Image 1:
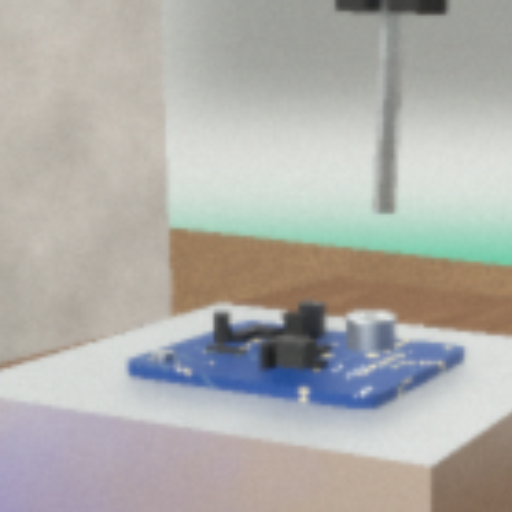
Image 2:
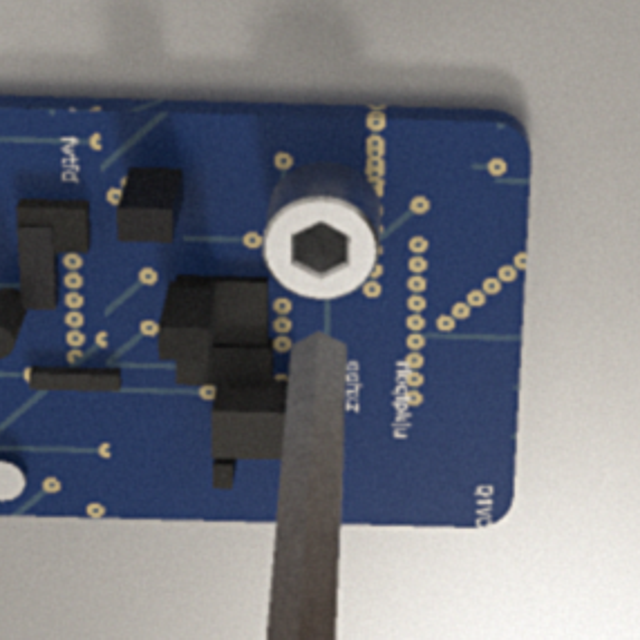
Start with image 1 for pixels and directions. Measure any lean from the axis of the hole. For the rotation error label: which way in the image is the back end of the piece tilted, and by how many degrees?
Right, 2°
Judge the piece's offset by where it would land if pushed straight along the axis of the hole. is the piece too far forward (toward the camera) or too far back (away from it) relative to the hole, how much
too far back, 3 mm
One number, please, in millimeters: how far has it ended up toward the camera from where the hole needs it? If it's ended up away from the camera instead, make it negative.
-3 mm
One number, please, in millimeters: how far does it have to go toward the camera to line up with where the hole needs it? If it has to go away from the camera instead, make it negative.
+3 mm
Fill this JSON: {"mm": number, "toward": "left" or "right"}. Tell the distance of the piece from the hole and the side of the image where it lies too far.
{"mm": 3, "toward": "right"}
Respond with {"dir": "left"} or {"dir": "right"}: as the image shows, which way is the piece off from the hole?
{"dir": "right"}
